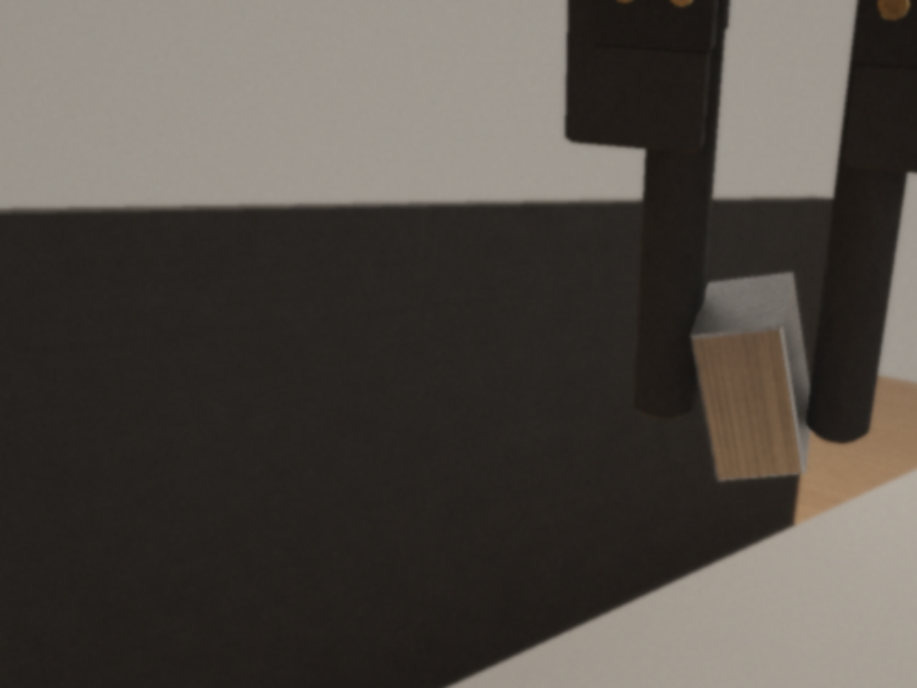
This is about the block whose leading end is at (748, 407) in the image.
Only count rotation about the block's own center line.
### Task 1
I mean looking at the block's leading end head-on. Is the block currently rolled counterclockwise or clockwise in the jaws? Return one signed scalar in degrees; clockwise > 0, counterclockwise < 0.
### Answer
-14
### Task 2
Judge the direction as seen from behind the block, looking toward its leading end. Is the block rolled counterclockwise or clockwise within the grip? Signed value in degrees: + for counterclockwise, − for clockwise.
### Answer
-14
